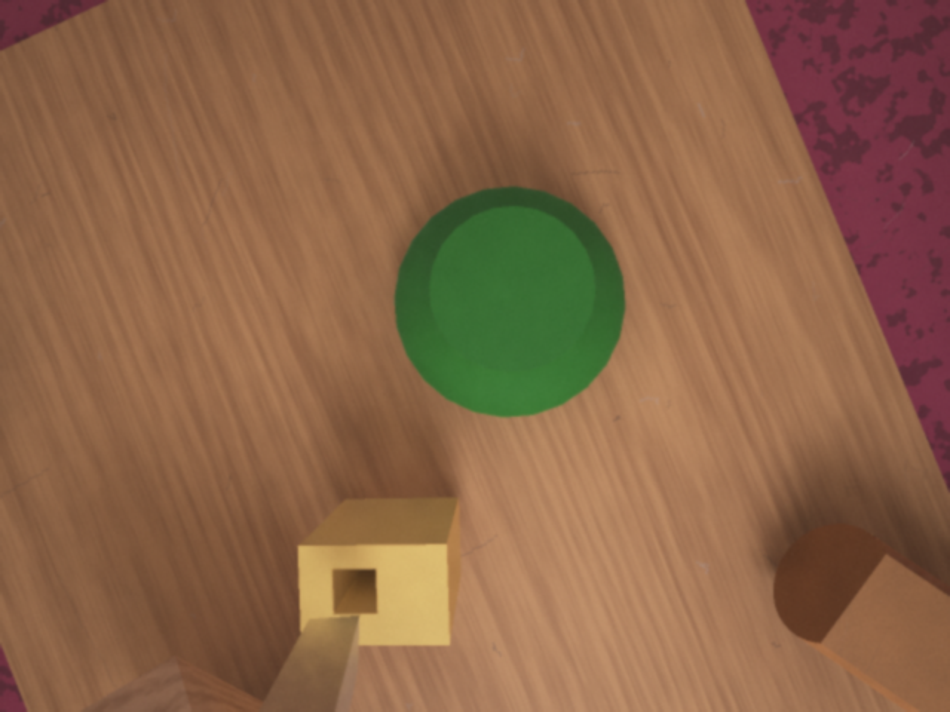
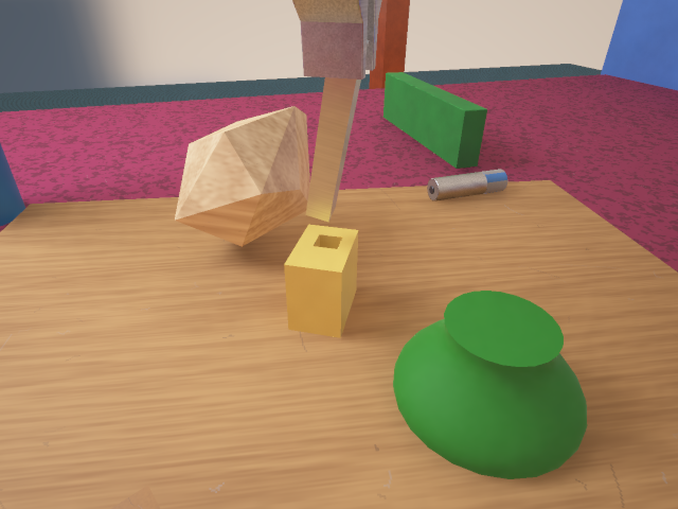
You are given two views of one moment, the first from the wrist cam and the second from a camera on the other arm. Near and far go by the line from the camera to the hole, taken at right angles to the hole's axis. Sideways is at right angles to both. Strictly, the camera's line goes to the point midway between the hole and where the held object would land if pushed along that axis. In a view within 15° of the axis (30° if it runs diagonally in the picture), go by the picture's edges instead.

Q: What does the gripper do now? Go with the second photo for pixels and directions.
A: Tilt the held part's rear end 8° left and 15° to the far side, pivoting on its leading end. Move the held part 3.6 mm right and 0.9 mm to the near side. Then slide it straight in.

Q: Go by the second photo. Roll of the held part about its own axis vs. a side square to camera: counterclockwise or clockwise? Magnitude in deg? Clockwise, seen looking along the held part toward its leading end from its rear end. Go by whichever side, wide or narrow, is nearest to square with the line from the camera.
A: 11° clockwise
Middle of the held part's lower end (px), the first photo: (333, 643)
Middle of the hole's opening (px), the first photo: (354, 591)
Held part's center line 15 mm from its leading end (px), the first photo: (322, 674)
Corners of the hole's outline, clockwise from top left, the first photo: (331, 569), (375, 569), (377, 613), (333, 613)
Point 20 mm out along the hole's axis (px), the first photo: (327, 637)
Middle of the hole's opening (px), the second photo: (328, 241)
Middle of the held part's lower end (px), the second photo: (320, 211)
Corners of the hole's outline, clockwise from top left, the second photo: (319, 234), (342, 237), (337, 248), (313, 245)
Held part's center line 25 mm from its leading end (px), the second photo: (328, 169)
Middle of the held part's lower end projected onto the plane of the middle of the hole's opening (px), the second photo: (321, 240)
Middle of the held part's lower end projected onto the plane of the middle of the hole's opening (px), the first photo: (355, 605)
